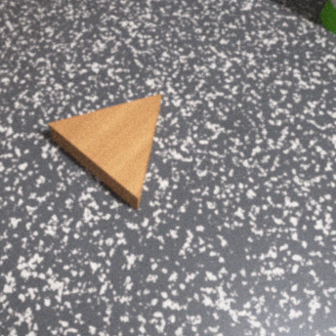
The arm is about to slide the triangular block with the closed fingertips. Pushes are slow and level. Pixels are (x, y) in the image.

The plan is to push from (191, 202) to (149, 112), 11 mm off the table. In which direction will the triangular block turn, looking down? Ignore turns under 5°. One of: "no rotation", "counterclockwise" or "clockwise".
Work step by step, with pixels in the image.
In the image, it goes mostly up.
The center of mass is at (116, 143). Projected to the push's height, it's at (115, 139).
The push's line passes right of the center of mass.
Pushing up, right of the center of mass, turns it counterclockwise.
Answer: counterclockwise
